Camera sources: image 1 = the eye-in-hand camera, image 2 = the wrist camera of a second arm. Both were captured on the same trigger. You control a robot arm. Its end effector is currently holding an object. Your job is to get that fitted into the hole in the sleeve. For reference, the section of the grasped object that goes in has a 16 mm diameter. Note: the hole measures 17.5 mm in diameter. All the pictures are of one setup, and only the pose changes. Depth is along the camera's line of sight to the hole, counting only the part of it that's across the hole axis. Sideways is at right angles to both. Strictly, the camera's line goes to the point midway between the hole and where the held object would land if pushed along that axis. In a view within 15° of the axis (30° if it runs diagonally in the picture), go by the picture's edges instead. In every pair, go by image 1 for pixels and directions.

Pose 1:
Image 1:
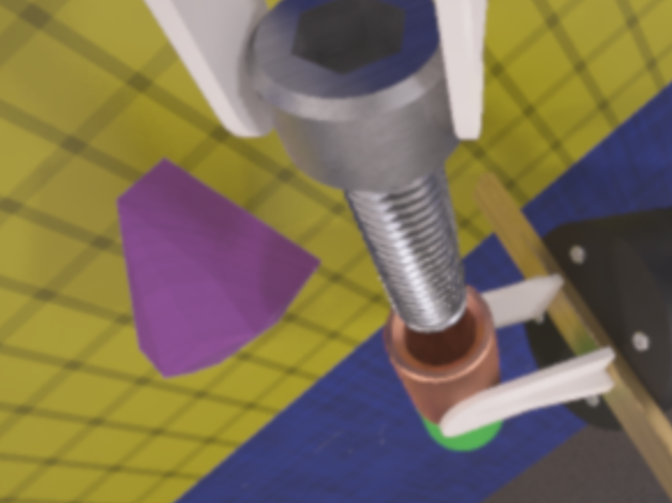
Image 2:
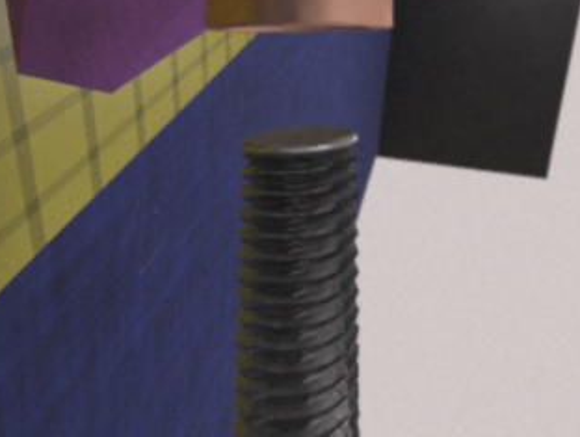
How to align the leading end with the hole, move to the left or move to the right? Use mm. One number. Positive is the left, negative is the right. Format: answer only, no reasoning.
0.2
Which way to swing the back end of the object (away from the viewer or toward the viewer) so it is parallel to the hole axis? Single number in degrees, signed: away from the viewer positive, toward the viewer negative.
0
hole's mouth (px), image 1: (438, 327)
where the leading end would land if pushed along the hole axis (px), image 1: (439, 326)

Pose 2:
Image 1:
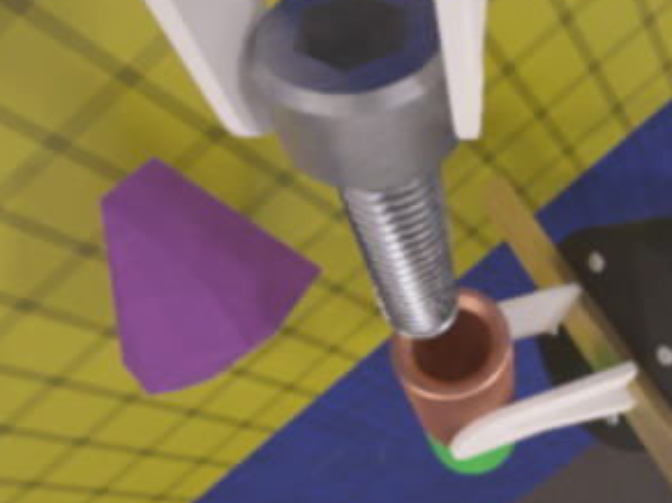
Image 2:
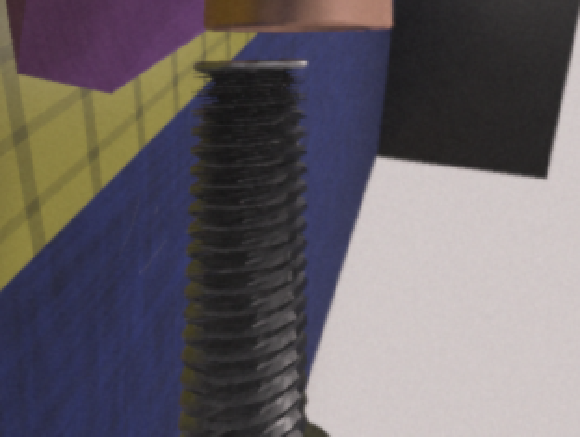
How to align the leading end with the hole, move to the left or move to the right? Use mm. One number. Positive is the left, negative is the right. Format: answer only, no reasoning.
-3.7
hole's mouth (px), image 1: (450, 339)
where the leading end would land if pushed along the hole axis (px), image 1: (424, 314)

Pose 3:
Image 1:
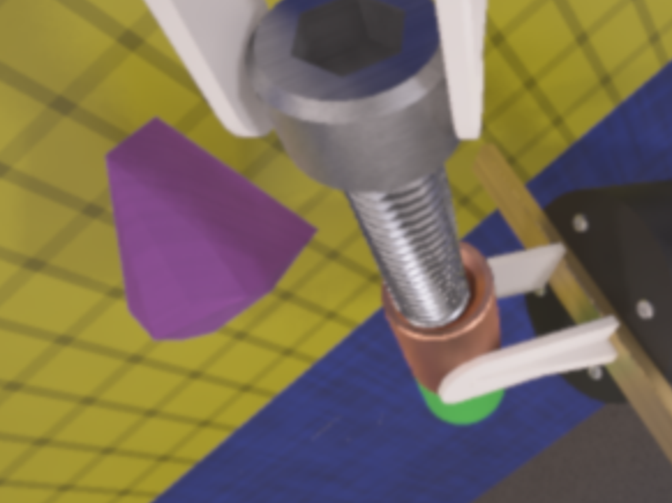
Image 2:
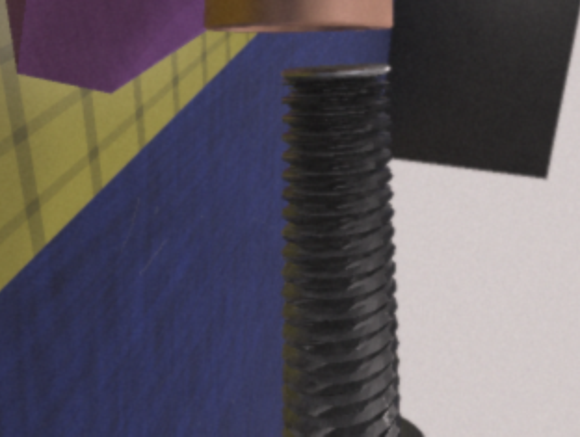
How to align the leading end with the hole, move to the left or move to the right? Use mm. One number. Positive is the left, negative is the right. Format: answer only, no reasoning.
-1.7
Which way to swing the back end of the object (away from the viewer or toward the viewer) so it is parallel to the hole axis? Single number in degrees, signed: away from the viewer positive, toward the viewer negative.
1
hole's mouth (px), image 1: (437, 285)
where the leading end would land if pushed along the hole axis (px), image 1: (435, 305)

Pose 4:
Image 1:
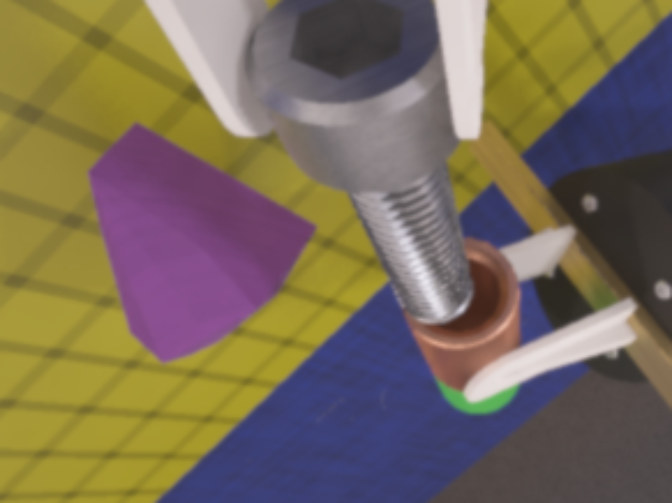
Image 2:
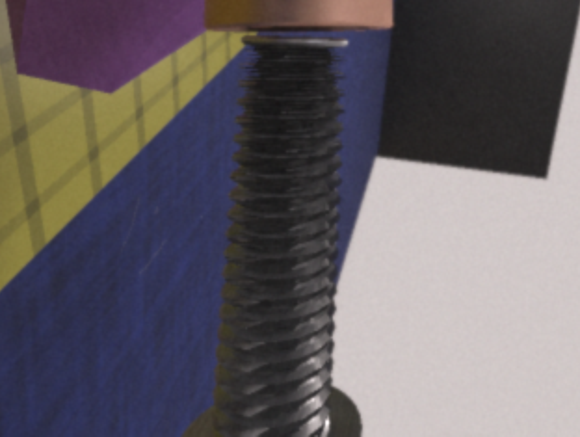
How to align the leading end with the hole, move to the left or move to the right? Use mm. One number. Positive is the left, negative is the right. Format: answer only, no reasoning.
-4.8
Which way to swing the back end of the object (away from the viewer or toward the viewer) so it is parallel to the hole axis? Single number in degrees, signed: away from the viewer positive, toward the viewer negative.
-3
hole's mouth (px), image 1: (459, 290)
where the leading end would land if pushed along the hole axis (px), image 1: (437, 292)

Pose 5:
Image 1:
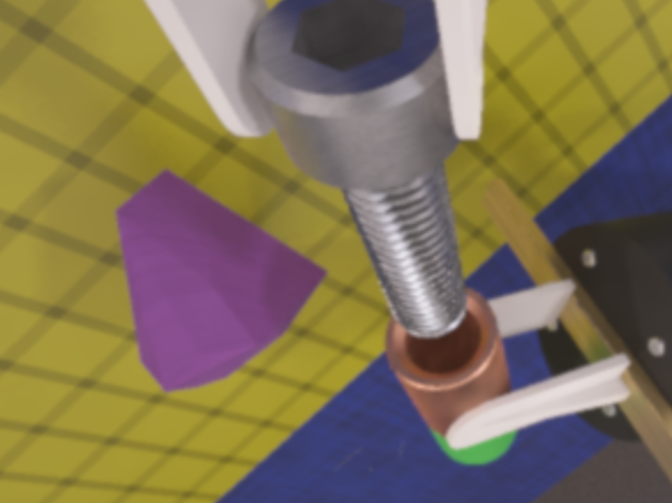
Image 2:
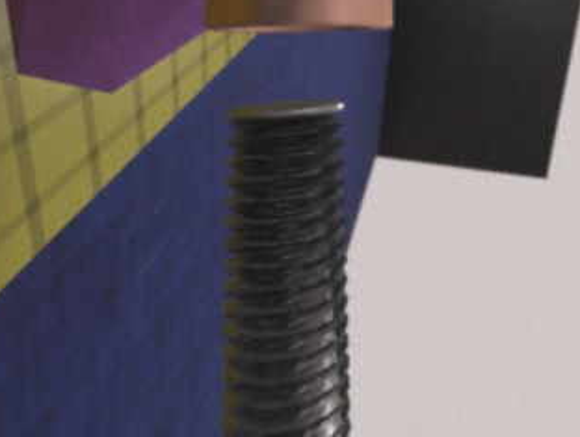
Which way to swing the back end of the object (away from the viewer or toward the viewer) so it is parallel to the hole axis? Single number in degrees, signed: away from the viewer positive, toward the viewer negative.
1
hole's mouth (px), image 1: (441, 333)
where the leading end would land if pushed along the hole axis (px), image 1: (439, 325)
